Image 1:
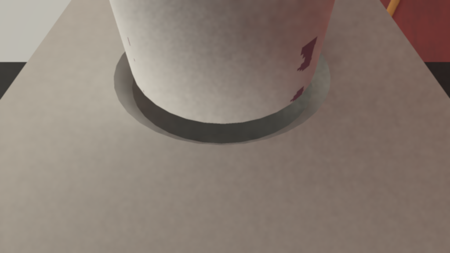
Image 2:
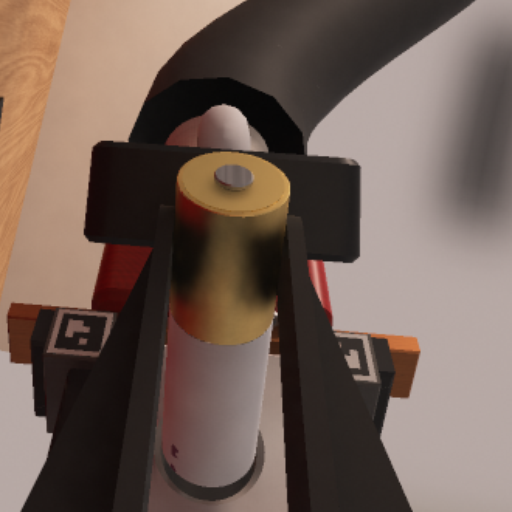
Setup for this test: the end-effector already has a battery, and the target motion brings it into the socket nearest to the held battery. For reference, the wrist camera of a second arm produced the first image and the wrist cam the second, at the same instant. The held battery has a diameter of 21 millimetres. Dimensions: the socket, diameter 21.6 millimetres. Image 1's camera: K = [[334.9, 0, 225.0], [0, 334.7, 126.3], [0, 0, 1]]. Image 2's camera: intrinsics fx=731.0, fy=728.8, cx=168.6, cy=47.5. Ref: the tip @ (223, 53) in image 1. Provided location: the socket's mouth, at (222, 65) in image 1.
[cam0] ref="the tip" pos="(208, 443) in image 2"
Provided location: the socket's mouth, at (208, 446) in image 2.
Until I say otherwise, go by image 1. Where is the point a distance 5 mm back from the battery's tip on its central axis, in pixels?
(223, 16)
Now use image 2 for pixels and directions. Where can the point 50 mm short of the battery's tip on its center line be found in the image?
(225, 266)
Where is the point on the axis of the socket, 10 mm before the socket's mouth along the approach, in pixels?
(211, 420)
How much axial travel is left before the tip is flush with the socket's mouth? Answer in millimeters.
1 mm
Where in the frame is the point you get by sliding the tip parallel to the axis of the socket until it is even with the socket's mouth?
(208, 447)
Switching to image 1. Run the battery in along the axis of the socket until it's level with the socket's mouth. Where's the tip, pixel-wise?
(223, 64)
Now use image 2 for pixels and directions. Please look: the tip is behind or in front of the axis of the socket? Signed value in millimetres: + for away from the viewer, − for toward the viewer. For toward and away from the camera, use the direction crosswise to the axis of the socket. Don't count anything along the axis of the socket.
0
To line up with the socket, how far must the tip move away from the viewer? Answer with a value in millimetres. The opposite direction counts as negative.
0
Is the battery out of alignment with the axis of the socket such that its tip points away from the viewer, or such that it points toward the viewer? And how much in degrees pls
toward, 7 degrees
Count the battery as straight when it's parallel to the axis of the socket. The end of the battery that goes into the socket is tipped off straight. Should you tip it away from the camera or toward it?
away
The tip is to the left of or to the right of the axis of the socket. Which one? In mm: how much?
0 mm
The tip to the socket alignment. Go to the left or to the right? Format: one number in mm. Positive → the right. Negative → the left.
0
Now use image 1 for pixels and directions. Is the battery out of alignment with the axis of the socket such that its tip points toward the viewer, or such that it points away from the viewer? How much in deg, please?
away, 7 degrees
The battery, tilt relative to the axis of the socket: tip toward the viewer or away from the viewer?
away
